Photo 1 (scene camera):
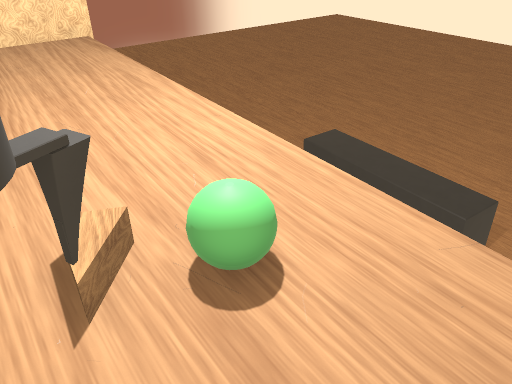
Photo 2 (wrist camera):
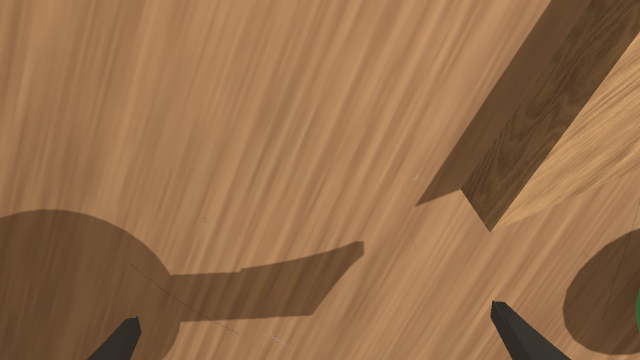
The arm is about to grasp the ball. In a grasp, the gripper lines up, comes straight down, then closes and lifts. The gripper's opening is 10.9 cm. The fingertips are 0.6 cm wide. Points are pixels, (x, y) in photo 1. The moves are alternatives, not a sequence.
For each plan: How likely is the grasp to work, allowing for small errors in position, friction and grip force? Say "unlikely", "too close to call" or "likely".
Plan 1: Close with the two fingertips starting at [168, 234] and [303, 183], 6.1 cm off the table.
unlikely
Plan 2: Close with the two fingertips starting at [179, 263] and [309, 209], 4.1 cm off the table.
unlikely
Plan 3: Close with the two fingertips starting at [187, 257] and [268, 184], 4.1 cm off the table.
likely
